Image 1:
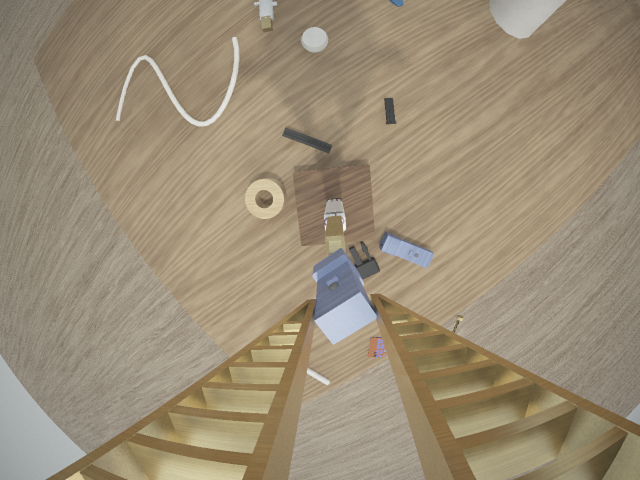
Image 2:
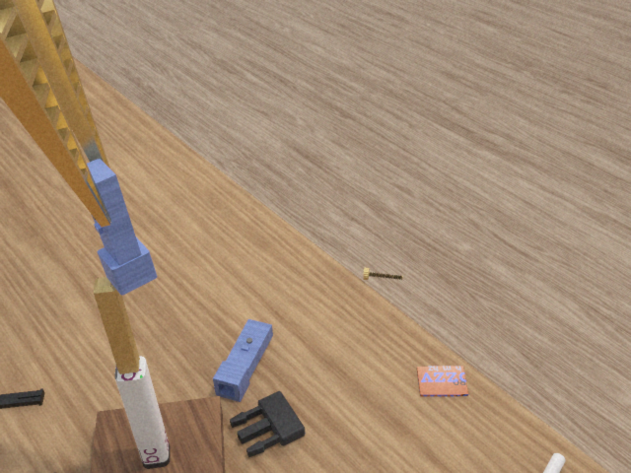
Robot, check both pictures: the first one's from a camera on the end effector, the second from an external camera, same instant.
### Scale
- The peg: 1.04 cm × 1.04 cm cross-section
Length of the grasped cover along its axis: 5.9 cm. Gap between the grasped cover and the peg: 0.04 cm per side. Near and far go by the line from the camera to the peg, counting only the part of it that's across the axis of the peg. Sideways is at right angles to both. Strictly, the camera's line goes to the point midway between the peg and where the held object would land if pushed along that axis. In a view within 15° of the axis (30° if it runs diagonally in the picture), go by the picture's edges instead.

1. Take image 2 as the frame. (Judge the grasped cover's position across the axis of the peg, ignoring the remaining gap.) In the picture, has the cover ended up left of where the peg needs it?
No

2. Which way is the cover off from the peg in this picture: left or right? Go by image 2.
right

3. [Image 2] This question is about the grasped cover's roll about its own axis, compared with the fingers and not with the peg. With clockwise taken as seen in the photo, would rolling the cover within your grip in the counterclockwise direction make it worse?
Yes

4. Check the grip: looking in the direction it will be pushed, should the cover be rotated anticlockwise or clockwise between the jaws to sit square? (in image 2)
It should be rotated clockwise between the jaws.

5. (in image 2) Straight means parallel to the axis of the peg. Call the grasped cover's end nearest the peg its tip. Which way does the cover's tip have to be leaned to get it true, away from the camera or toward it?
Away

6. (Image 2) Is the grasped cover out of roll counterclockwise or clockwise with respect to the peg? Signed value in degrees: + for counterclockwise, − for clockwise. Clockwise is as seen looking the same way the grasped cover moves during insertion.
29

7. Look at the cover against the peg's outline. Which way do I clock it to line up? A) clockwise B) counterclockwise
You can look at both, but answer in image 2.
A

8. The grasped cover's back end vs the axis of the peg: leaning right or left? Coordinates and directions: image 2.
Left

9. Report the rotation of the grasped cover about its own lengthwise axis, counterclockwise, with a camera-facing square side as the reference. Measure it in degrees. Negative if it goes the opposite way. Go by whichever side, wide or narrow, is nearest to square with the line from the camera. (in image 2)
13

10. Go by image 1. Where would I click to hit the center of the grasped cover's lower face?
x=336, y=270

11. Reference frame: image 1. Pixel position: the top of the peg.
x=335, y=246

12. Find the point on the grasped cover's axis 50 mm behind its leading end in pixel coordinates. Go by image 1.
x=344, y=308

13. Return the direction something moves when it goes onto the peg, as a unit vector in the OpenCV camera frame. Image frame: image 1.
[0.05, -0.26, 0.97]

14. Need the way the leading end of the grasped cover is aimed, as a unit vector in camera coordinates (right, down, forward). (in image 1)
[0.00, -0.18, 0.98]

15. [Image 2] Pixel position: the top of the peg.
x=104, y=281

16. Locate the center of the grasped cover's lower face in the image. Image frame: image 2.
x=132, y=277

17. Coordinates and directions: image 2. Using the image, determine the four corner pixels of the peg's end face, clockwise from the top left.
x=96, y=276, x=113, y=274, x=112, y=286, x=94, y=288

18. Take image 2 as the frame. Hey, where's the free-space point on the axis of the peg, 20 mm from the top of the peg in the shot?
x=94, y=249

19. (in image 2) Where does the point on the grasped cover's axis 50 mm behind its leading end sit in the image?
x=101, y=189

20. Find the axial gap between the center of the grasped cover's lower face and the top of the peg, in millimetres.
1 mm

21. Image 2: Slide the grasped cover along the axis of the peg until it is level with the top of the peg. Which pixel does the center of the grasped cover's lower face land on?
x=132, y=279

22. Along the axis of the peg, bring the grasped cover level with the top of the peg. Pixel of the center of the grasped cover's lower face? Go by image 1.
x=336, y=270

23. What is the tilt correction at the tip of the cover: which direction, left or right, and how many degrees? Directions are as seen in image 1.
Right, 3°

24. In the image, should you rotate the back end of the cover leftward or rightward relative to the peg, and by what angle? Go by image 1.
Leftward, 3°
